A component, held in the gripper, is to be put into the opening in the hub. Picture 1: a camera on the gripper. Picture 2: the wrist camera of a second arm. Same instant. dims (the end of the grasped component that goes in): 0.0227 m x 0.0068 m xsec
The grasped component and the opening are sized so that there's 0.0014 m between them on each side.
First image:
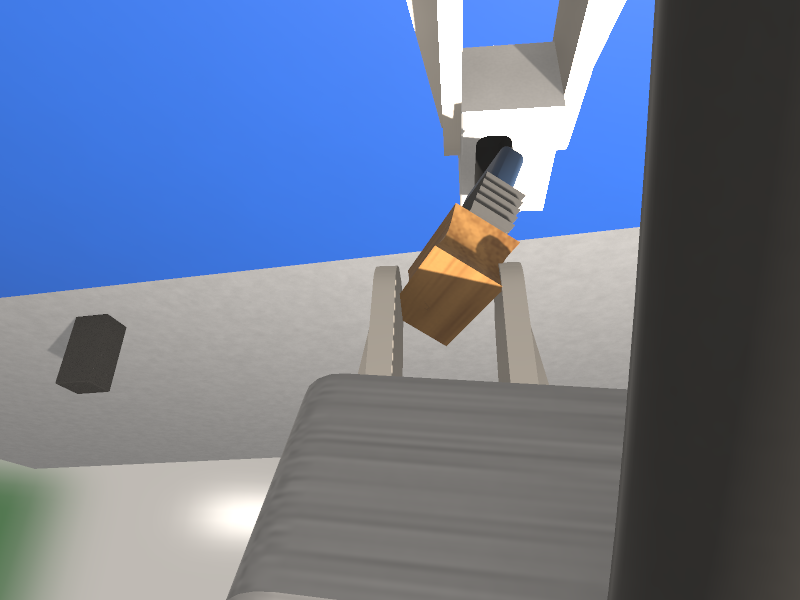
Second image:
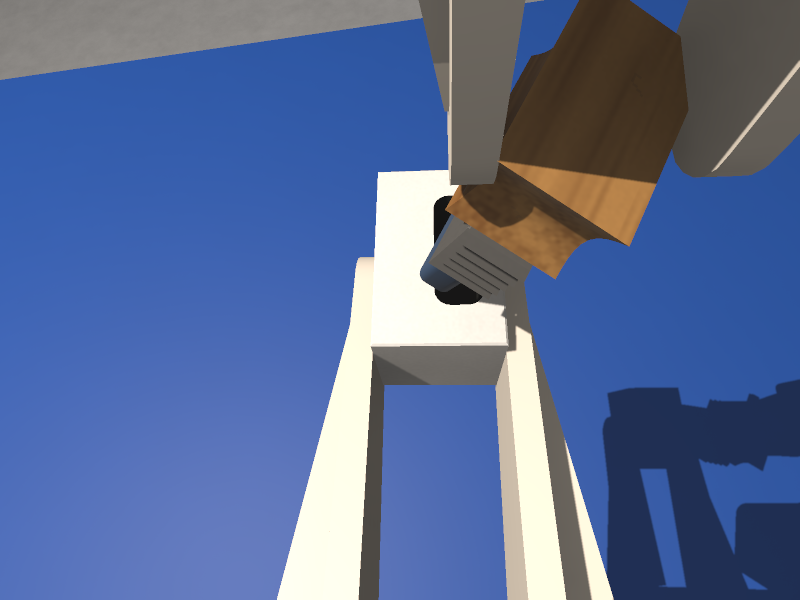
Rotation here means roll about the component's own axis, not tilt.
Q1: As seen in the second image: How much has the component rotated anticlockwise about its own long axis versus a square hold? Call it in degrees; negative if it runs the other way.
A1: -29
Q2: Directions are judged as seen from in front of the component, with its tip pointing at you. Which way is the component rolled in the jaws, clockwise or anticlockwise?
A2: anticlockwise
